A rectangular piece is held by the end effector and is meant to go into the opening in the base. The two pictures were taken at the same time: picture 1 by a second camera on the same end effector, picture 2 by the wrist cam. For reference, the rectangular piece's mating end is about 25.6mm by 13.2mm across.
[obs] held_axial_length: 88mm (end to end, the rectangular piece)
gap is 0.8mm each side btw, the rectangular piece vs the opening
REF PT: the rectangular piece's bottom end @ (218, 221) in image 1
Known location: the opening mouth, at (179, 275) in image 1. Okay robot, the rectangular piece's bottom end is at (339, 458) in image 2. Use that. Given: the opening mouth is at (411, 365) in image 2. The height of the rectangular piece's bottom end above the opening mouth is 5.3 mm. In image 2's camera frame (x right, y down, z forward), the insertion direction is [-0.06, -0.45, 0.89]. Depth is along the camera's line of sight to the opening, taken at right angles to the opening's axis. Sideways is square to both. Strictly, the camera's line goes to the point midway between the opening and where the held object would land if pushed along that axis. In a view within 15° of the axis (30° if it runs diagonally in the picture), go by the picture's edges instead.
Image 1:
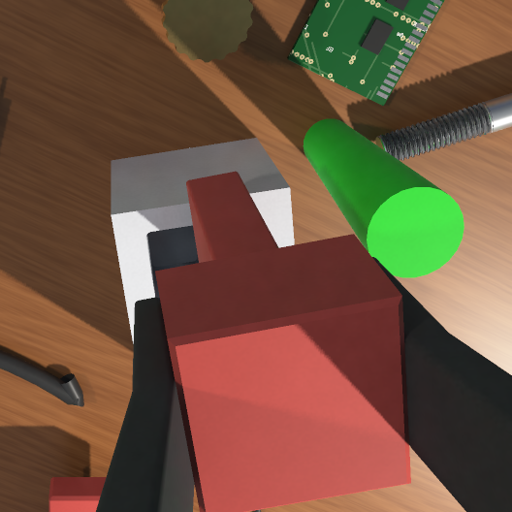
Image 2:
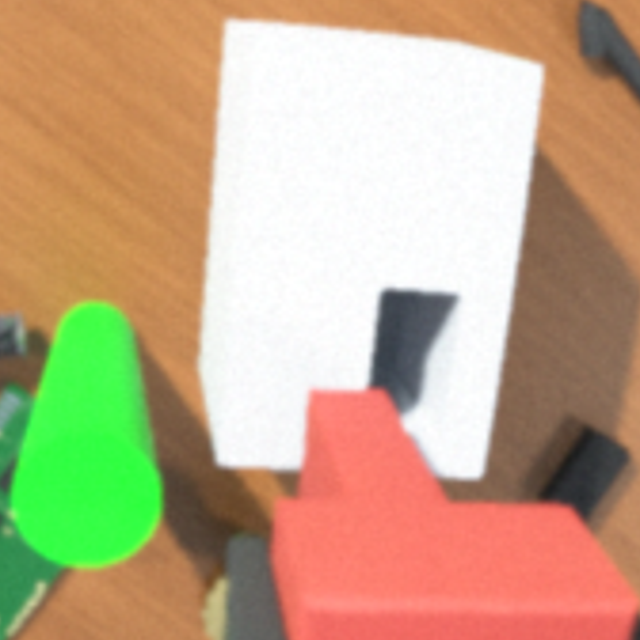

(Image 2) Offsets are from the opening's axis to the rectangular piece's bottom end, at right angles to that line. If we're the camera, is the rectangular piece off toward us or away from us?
away from us
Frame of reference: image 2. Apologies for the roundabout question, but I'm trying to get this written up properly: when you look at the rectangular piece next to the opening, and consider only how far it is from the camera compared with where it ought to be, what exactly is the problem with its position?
It's too far from the camera
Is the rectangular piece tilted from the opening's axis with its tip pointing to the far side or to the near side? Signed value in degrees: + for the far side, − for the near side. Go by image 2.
2
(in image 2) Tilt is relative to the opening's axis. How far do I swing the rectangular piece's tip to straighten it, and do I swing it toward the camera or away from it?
2°, toward the camera
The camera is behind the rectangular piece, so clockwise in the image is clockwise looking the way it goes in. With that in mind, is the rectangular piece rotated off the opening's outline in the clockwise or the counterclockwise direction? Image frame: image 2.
It's rotated off in the counterclockwise direction.
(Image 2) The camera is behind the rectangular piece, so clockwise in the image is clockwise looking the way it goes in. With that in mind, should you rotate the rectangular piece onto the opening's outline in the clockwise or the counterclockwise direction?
Rotate it in the clockwise direction.
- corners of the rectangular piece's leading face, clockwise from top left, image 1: (189, 182), (234, 173), (245, 259), (203, 267)
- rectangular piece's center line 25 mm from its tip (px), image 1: (233, 260)
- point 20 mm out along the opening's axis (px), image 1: (185, 307)
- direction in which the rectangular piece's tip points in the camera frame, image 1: [-0.04, -0.43, 0.90]
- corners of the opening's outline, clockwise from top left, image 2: (378, 285), (464, 292), (442, 442), (359, 437)
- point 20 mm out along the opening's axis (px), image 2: (438, 405)
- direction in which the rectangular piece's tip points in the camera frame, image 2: [-0.04, -0.43, 0.90]
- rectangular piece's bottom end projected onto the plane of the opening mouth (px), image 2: (334, 446)
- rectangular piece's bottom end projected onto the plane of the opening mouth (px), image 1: (215, 214)
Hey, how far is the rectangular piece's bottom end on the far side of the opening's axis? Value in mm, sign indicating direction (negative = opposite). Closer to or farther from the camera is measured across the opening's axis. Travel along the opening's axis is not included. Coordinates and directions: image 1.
-14.0
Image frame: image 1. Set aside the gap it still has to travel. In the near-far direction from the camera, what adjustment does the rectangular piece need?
Move it farther from the camera.
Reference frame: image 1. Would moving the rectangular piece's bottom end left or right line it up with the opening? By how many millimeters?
13.3 mm left
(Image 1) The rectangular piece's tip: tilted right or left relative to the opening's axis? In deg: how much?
1 degree left
